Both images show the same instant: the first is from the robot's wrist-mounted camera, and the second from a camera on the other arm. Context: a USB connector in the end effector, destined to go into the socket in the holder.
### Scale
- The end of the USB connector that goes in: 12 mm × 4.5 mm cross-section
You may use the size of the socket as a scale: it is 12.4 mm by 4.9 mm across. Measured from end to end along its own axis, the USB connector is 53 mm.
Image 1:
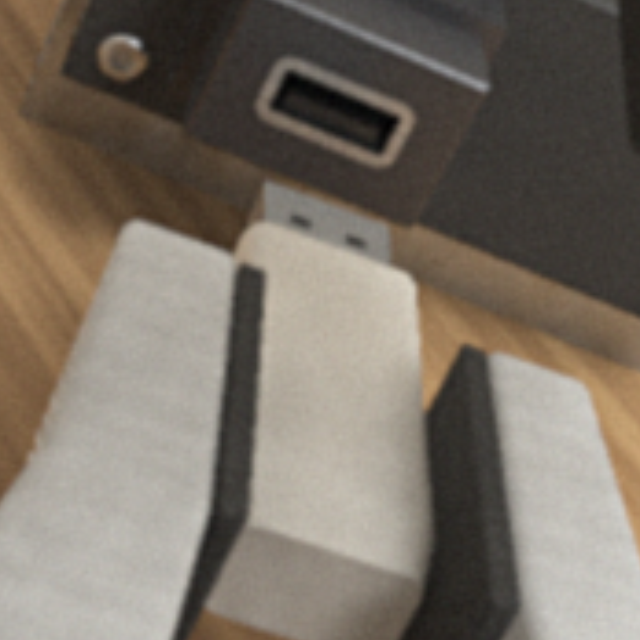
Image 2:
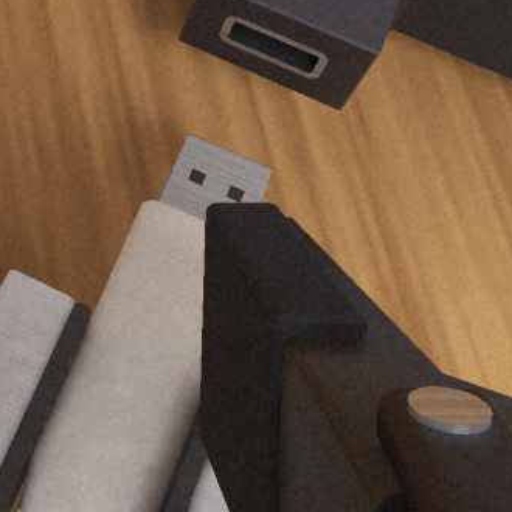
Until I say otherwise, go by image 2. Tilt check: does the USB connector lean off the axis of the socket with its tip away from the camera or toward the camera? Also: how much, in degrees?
0 deg
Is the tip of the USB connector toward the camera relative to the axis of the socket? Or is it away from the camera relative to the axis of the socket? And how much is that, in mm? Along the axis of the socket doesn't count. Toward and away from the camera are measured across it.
away, 3.8 mm
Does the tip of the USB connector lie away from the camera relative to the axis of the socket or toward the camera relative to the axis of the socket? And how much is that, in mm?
away, 3.8 mm
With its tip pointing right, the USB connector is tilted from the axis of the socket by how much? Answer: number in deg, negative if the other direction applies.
0
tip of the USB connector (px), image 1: (318, 223)
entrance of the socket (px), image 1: (335, 112)
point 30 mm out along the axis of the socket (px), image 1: (334, 258)
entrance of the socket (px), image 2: (272, 47)
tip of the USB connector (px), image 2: (227, 157)
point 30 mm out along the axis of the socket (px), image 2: (197, 230)
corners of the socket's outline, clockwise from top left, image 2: (234, 20), (320, 57), (310, 74), (226, 37)
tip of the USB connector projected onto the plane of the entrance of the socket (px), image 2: (267, 61)
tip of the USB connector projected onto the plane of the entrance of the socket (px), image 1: (320, 146)
